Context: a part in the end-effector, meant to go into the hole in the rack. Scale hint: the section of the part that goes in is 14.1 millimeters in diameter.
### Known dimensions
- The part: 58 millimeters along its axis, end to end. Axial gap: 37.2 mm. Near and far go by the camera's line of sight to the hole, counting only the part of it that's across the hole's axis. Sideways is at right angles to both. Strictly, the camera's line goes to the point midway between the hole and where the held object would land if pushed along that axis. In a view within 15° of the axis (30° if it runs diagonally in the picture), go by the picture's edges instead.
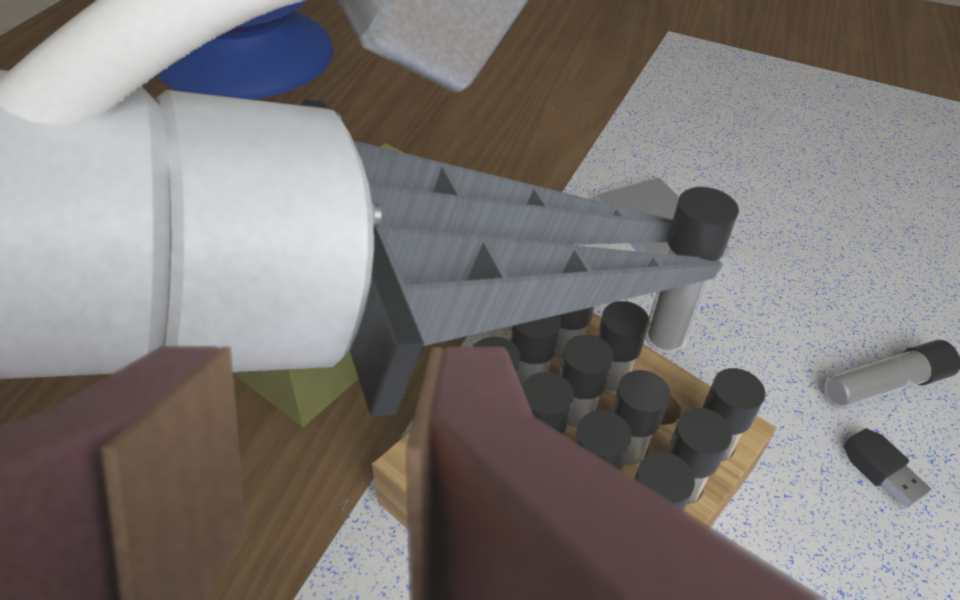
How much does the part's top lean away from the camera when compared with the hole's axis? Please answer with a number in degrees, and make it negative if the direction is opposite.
0.0
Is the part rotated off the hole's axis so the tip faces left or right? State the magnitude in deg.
0.0 degrees
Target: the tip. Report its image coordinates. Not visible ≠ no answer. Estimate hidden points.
(664, 339)
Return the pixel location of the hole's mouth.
(660, 407)
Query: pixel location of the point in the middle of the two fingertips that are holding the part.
(700, 250)
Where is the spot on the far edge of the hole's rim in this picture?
(665, 392)
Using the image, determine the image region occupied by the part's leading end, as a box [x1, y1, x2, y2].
[646, 325, 683, 353]
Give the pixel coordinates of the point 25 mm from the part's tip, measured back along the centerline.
(681, 287)
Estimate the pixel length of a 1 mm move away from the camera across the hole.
2.1
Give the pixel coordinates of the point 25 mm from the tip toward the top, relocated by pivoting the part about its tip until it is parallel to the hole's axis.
(681, 287)
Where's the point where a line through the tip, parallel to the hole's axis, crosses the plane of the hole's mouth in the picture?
(643, 403)
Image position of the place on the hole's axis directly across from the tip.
(683, 342)
